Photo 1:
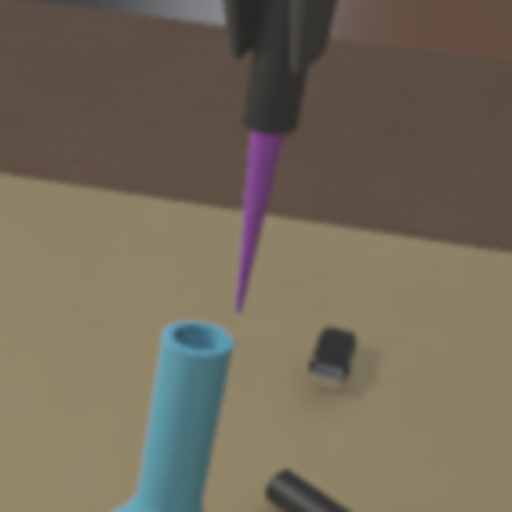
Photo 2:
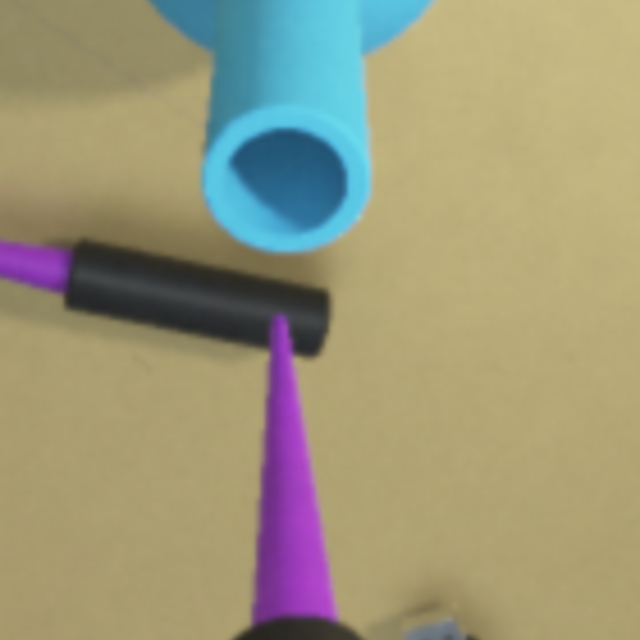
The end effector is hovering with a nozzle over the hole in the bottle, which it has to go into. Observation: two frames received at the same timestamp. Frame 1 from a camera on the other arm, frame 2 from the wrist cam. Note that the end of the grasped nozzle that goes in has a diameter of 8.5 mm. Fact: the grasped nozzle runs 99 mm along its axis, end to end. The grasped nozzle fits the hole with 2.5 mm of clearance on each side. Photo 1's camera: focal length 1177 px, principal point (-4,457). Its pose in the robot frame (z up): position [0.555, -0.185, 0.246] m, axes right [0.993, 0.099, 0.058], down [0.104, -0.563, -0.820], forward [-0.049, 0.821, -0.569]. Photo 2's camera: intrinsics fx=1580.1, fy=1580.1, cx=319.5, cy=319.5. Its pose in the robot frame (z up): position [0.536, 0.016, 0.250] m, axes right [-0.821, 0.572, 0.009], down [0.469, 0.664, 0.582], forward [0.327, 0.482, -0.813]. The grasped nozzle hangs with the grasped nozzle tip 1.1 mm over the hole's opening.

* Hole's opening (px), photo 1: (198,337)
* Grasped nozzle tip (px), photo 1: (238,313)
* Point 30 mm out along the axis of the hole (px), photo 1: (217,229)
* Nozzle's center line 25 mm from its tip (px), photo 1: (253,224)
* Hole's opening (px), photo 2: (285,183)
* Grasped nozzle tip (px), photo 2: (278,321)
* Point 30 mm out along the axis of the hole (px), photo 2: (283,348)
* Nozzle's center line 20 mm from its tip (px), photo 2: (284,437)
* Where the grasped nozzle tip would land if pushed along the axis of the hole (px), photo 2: (278,315)
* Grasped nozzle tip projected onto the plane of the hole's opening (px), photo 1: (237,316)

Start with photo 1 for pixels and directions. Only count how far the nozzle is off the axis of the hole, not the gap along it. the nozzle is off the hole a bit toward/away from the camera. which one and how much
away, 15.2 mm

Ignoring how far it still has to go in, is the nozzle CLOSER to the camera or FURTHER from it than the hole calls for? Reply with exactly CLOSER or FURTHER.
FURTHER

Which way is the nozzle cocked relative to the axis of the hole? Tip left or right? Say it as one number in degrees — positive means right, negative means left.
1

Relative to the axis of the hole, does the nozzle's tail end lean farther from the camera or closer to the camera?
Farther

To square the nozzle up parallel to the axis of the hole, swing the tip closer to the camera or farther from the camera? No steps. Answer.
Farther
